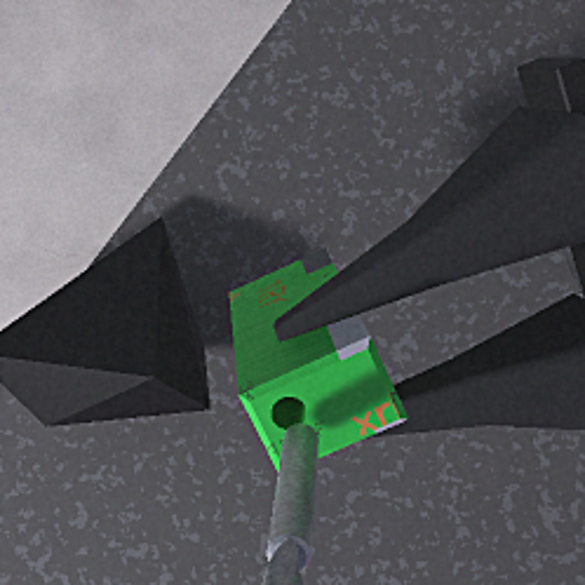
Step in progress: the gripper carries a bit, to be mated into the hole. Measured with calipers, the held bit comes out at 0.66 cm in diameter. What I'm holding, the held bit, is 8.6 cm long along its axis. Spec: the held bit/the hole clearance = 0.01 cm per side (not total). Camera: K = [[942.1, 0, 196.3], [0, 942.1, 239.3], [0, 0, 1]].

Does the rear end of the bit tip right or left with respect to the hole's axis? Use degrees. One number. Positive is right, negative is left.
-9
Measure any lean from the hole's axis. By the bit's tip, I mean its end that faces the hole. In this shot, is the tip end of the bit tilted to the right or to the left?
It's tilted to the right.
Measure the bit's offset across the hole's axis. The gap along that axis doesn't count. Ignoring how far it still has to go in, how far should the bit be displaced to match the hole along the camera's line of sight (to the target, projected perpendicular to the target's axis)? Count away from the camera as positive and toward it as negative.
-3 mm
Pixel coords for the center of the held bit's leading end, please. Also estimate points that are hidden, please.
(301, 438)
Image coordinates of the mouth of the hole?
(288, 413)
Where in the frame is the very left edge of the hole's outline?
(271, 417)
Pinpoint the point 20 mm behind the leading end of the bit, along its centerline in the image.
(295, 492)
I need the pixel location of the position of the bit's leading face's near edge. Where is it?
(298, 425)
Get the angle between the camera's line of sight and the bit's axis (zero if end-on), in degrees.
27
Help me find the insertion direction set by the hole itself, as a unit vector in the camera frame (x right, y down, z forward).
[0.01, -0.24, 0.97]
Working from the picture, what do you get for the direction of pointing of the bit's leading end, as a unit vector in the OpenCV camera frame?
[0.15, -0.25, 0.95]
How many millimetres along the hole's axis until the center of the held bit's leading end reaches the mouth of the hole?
4 mm
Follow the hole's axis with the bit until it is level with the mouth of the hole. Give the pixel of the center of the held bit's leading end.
(299, 427)
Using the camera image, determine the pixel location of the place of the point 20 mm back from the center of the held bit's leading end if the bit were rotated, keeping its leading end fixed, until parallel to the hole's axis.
(313, 491)
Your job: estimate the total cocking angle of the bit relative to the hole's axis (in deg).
9
